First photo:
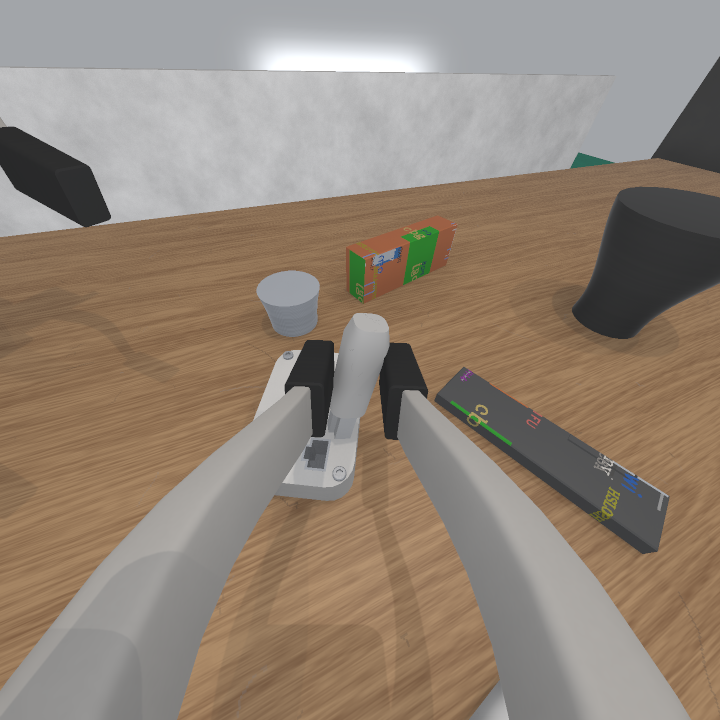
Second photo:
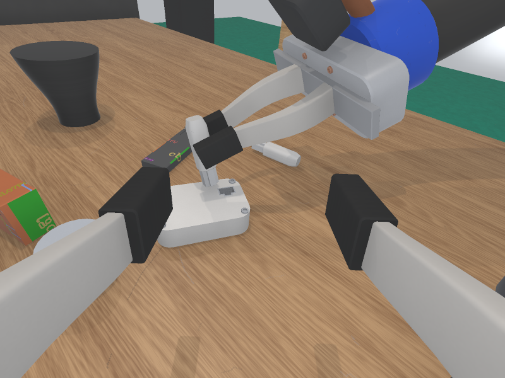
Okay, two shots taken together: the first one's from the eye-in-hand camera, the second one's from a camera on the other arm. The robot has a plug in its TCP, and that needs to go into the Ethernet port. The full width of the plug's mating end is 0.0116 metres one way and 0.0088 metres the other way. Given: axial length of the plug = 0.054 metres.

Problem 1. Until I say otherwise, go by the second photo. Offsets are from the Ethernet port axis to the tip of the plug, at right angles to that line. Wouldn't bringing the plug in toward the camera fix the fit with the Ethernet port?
Yes

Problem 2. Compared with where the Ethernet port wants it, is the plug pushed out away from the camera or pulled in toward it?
Pushed out

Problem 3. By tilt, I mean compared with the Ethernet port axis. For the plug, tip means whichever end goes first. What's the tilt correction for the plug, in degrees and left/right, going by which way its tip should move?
12° left

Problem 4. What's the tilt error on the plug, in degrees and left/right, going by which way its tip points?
12° right

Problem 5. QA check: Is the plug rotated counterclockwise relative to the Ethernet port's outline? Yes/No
Yes

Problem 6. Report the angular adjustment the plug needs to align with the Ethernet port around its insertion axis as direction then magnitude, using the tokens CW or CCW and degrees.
CW 16

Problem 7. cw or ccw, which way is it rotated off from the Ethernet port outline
ccw

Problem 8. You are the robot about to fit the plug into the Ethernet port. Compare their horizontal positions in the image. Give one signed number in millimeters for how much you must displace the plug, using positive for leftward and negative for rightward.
-12.6 mm

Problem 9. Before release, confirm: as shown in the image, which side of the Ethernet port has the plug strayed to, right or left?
Left

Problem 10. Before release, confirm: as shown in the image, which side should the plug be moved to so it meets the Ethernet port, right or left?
Right

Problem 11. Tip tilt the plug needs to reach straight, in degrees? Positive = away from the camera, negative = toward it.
+8°

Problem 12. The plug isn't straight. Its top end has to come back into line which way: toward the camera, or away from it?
toward
